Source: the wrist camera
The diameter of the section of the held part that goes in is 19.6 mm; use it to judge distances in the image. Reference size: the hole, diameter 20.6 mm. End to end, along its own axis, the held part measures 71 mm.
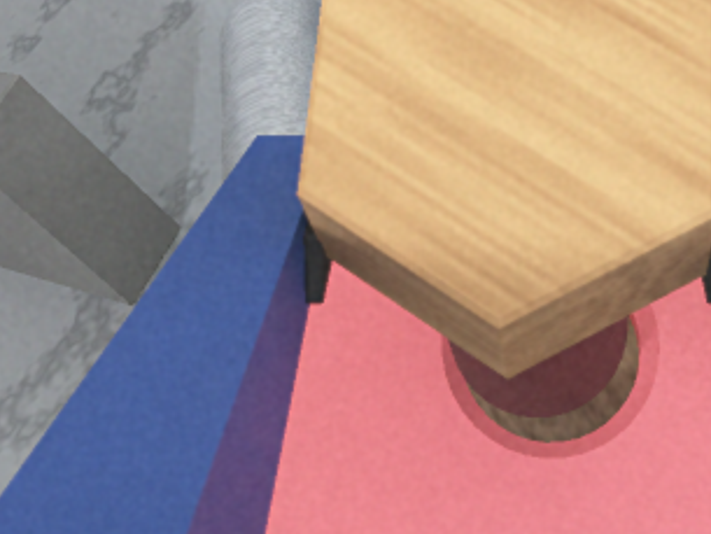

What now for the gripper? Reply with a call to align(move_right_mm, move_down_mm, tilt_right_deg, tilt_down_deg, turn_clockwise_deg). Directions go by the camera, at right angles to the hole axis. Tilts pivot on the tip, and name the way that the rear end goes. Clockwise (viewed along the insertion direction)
align(1.5, 0.3, 2, 0, 0)
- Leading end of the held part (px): (537, 323)
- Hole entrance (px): (550, 343)
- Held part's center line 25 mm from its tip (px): (531, 259)
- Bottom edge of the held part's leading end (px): (538, 417)
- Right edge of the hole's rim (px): (641, 343)
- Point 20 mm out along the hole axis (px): (554, 298)
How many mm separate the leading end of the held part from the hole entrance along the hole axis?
Unclear when looking along the axis: probably 1 to 22 mm. A side view would help.
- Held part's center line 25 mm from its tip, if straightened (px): (540, 261)
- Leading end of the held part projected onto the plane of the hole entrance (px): (537, 340)
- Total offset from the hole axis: 2 mm
